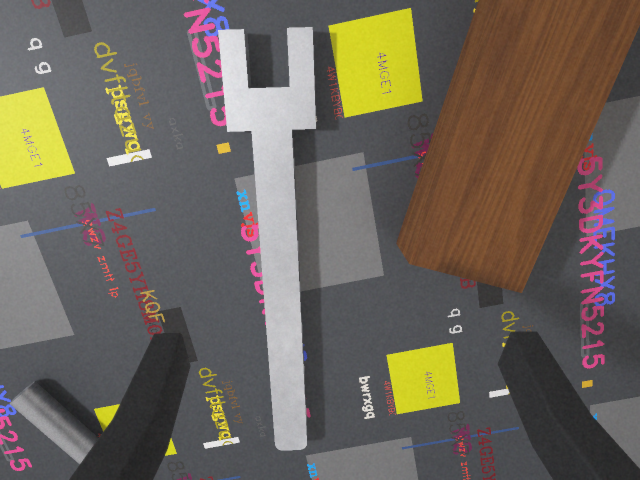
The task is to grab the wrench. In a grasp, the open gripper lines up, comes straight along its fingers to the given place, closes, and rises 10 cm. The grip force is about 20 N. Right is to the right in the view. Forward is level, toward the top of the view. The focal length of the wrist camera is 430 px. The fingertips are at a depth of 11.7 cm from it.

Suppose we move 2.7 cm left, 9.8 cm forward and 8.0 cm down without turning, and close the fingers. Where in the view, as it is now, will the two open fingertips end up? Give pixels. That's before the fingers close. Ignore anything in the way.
[151, 10] and [377, 12]

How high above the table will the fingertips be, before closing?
4.6 cm

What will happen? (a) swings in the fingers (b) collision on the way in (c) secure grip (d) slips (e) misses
e

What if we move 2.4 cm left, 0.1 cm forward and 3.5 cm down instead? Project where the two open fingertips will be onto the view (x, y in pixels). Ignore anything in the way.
[144, 294] and [392, 293]

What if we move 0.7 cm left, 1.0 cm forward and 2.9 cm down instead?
[187, 276] and [449, 276]

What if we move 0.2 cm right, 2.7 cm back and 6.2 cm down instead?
[237, 328] and [438, 327]

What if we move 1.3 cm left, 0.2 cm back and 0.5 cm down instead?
[146, 346] and [450, 345]
